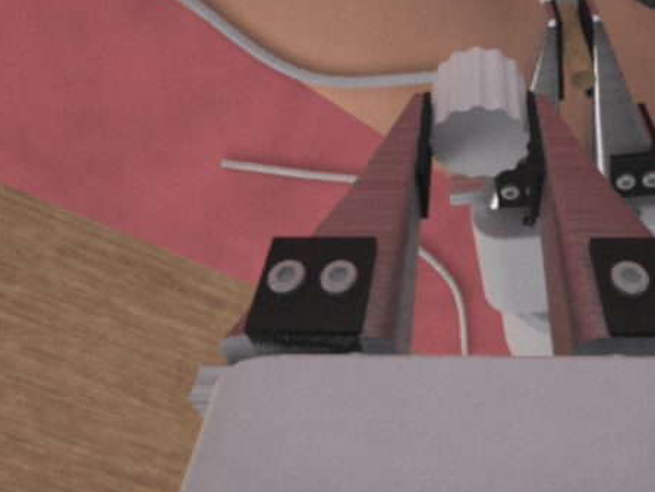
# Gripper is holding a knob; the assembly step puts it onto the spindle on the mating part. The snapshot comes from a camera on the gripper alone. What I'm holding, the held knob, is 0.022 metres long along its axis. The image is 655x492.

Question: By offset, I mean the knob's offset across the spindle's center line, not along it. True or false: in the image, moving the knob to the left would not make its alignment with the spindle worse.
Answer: False
